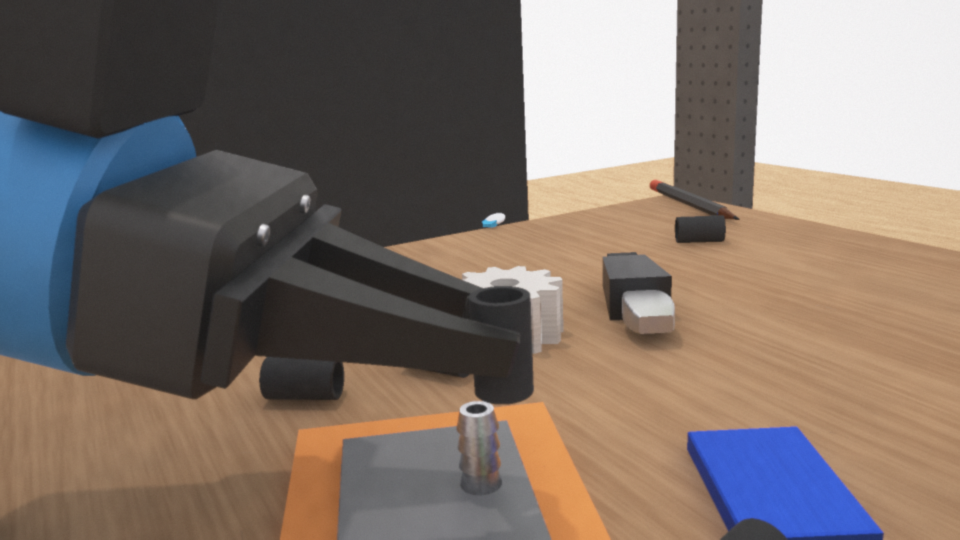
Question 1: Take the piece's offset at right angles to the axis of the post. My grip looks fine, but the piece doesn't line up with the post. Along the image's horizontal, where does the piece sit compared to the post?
To the right of it.
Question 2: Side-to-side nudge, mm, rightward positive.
-7.6 mm
